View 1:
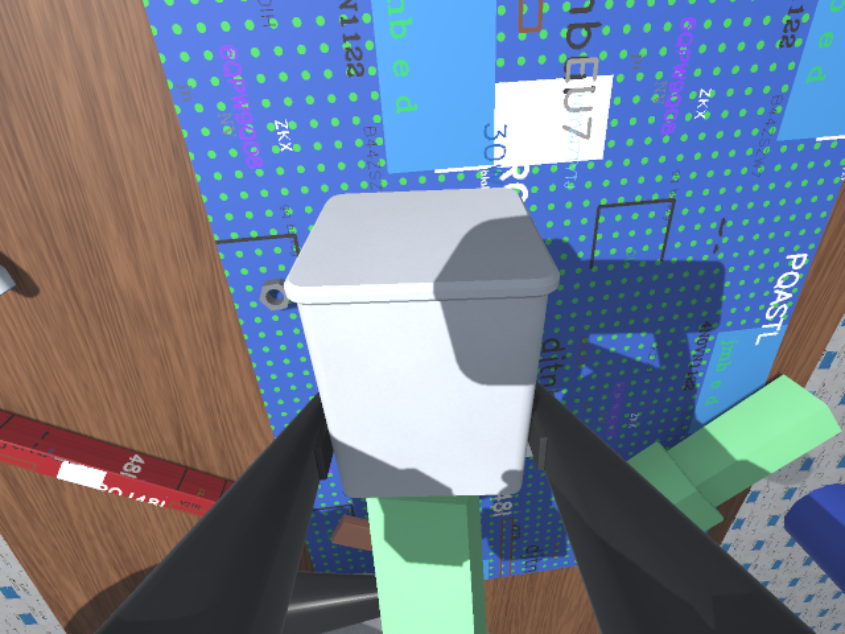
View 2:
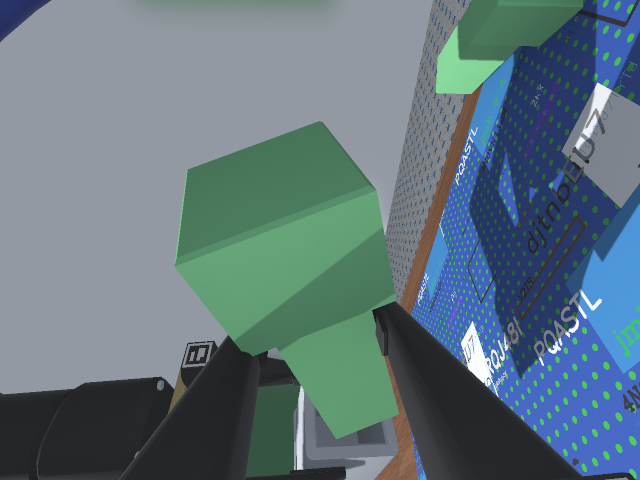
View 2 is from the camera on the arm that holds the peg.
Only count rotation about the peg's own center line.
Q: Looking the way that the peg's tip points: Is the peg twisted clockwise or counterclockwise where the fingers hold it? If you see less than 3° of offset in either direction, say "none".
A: Counterclockwise
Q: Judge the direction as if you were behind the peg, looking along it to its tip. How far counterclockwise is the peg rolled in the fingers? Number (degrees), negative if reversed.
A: 11
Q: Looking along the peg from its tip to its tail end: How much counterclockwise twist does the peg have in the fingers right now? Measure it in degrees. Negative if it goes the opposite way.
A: -11
